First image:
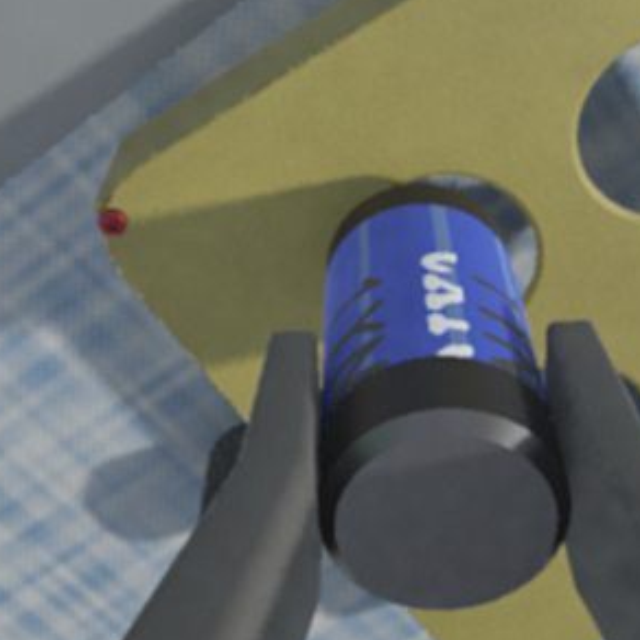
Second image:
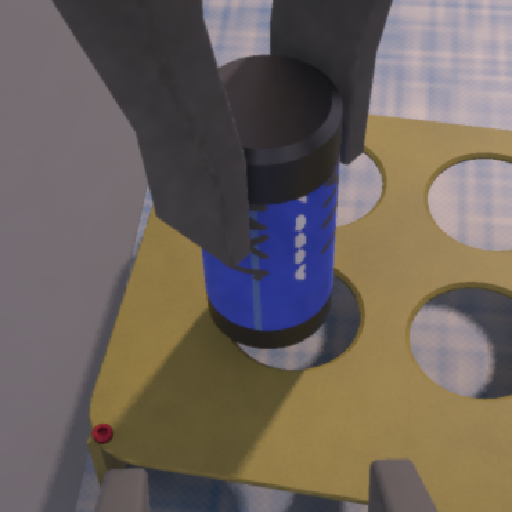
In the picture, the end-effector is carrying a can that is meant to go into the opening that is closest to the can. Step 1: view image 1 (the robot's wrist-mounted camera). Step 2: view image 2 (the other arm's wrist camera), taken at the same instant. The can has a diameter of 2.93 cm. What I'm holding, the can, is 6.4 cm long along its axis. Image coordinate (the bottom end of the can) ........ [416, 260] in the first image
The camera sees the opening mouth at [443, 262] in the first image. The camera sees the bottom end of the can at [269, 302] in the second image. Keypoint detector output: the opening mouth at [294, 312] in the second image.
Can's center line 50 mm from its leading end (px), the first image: [437, 448]
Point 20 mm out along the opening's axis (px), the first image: [453, 325]
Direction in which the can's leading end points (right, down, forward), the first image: [-0.02, -0.42, 0.91]
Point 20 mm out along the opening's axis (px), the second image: [295, 261]
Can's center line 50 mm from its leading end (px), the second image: [265, 154]
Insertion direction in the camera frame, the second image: [0.04, 0.55, 0.83]
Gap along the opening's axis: 5.6 mm
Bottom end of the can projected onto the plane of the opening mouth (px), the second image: [269, 316]
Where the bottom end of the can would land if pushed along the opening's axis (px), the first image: [414, 244]
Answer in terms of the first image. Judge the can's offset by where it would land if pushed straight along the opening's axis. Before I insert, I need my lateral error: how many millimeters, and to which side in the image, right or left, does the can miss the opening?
4.3 mm, left
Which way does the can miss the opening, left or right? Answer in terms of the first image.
left
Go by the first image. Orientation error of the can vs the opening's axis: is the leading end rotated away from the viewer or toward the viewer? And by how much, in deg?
Away, 0.8°
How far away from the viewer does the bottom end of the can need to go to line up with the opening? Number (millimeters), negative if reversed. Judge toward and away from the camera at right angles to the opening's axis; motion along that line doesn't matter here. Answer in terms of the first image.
4.3
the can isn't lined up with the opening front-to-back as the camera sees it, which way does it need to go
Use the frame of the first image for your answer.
back, away from the camera
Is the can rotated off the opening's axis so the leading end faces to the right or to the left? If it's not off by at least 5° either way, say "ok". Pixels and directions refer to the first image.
ok
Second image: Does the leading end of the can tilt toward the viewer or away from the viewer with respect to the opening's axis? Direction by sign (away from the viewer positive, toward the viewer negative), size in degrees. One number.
-0.2
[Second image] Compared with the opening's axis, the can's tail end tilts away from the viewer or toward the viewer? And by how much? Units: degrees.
Away, 0.2°
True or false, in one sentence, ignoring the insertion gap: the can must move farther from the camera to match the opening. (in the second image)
True, it must move farther from the camera.
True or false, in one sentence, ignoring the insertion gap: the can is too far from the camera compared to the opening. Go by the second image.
False, it is not too far from the camera.
